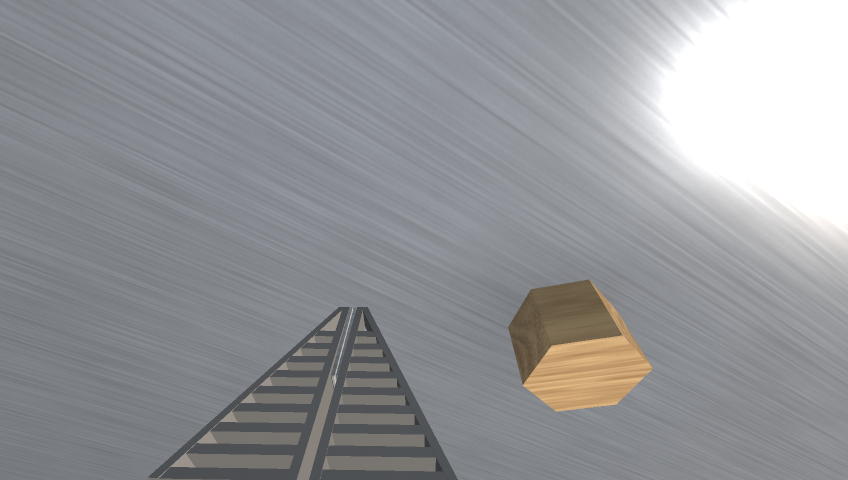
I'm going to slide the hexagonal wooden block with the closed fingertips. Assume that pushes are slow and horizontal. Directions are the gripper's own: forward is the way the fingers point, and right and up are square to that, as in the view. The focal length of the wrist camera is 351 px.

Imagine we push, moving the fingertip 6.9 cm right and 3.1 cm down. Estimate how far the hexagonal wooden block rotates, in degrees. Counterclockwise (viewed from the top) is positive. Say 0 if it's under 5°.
31

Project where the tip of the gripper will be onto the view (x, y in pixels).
(554, 379)

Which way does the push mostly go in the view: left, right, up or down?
right

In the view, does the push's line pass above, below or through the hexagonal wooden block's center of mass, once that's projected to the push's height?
Below it
